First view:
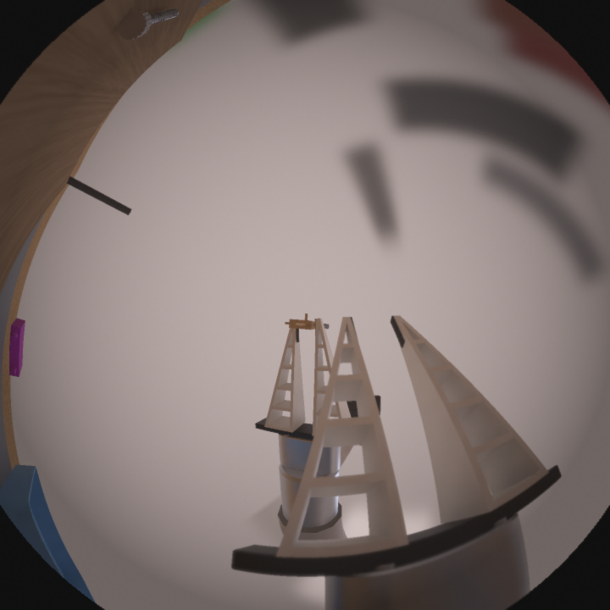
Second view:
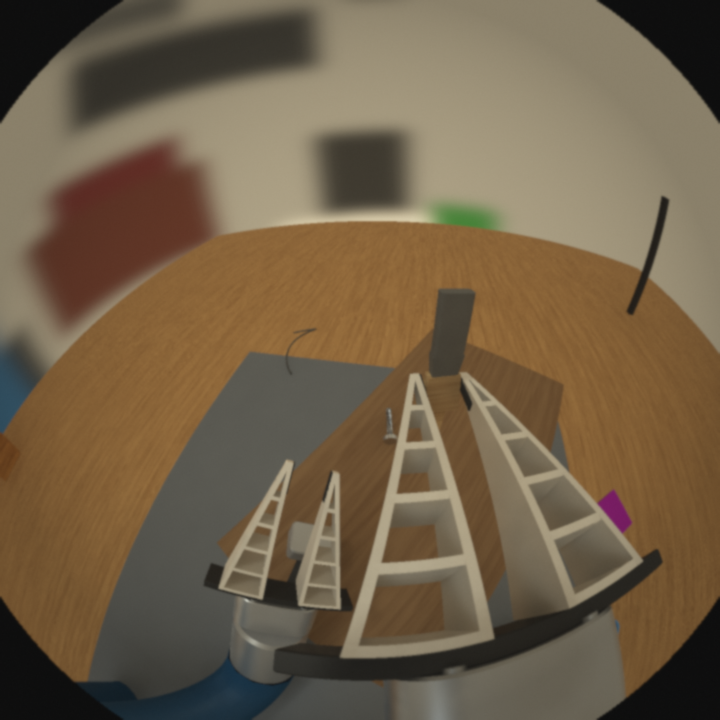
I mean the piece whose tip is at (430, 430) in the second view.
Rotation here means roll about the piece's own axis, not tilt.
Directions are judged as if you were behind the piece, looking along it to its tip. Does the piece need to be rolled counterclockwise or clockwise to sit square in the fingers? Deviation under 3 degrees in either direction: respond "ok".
Clockwise
